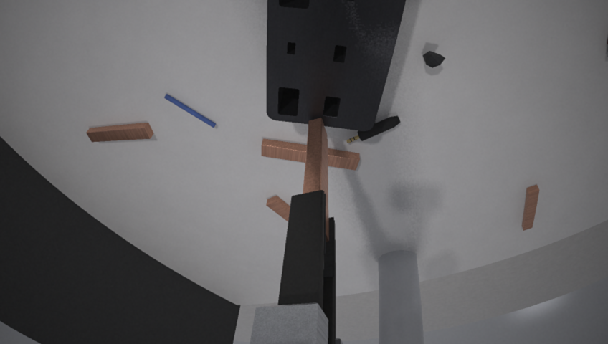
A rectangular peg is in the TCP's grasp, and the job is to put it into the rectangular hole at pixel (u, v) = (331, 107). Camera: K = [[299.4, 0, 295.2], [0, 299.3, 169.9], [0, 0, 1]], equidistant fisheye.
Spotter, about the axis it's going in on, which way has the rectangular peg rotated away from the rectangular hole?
Counterclockwise

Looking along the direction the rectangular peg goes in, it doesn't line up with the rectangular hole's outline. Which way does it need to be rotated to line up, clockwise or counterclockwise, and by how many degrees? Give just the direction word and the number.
clockwise 23

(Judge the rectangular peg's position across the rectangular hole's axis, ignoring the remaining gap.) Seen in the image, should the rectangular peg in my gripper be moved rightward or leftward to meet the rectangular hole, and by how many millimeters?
Rightward, 8 mm

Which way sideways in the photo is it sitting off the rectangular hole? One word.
left

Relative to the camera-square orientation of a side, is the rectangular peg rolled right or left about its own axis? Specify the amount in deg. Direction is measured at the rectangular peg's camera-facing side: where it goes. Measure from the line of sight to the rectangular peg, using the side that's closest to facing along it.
Left, 18 degrees

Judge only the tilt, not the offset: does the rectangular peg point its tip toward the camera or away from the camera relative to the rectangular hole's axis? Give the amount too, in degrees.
Away, 9 degrees

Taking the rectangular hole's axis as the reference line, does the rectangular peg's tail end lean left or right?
Right

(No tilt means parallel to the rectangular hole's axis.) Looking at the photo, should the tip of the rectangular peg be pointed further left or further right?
It should be pointed further right.

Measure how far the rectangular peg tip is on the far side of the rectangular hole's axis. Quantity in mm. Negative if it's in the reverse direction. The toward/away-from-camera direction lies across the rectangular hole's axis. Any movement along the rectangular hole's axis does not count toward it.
17

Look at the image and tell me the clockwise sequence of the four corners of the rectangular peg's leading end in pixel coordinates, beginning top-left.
(308, 120), (321, 117), (327, 136), (314, 139)

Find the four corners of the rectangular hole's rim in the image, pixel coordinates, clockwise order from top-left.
(325, 96), (340, 98), (336, 117), (322, 115)

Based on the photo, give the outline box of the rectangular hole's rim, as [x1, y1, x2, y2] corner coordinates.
[322, 96, 340, 117]

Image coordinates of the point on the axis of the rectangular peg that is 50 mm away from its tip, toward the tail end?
(316, 171)

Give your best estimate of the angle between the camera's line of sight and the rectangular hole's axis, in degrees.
34 degrees

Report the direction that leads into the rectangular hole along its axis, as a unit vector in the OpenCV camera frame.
[0.11, -0.73, 0.68]

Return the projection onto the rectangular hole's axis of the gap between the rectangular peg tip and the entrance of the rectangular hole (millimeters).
4 mm

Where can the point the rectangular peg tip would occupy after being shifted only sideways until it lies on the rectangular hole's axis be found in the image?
(331, 110)

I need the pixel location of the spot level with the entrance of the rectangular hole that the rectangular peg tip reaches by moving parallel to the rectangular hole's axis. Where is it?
(318, 125)

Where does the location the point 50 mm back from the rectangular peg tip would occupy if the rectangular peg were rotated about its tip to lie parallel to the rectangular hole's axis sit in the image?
(313, 181)

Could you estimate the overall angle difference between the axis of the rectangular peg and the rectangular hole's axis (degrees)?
9 degrees
